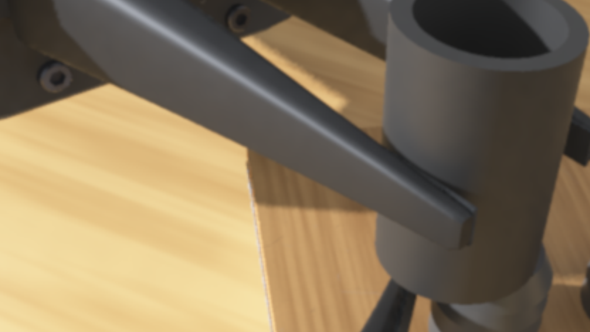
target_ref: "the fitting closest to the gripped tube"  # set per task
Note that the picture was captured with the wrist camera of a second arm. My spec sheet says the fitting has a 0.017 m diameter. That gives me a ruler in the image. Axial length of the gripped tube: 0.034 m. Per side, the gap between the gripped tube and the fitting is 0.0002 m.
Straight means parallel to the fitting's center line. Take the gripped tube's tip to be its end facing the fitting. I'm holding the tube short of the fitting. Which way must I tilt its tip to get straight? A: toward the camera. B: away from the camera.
B
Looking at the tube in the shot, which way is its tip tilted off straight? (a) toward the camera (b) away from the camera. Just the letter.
a
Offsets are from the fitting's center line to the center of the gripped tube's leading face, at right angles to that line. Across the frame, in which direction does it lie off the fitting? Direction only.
left
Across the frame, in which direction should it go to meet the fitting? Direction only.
right
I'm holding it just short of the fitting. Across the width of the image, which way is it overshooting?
To the left.
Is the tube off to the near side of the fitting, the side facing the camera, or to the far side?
near
